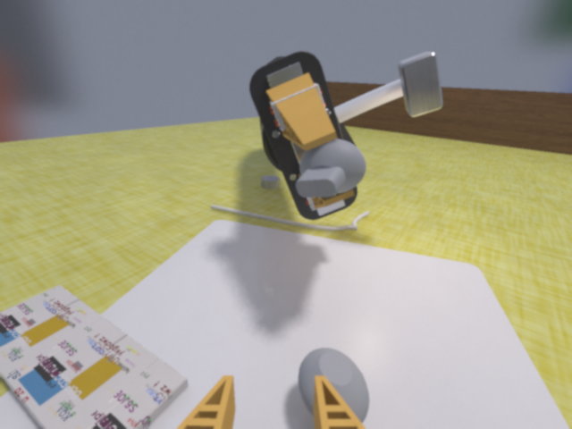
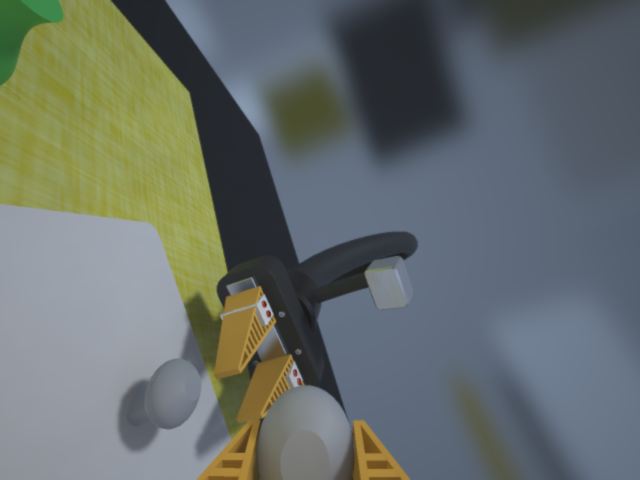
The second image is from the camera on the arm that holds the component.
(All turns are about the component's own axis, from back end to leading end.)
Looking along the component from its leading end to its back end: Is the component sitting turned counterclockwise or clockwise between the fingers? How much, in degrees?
Clockwise, 4 degrees
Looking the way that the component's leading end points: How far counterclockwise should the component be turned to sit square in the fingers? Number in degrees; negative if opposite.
-4
